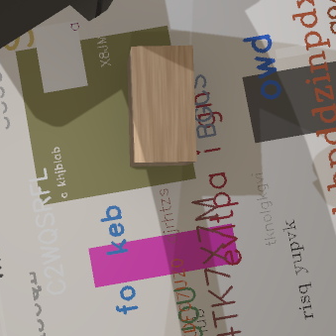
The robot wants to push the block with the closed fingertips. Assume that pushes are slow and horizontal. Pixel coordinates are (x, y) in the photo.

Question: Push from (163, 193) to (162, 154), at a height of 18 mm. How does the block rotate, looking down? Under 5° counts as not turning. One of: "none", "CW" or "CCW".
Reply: none
